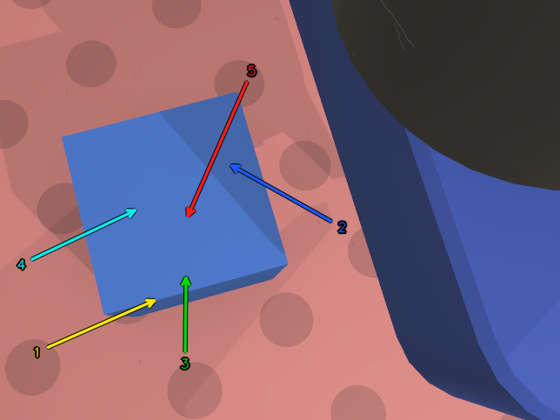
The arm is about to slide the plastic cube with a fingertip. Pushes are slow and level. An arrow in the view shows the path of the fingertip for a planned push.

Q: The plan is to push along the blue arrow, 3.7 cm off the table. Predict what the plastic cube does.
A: It slides, and turns counterclockwise by about 15° (seen from above).

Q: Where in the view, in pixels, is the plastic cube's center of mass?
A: (180, 217)

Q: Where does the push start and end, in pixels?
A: From (331, 221) to (231, 165)
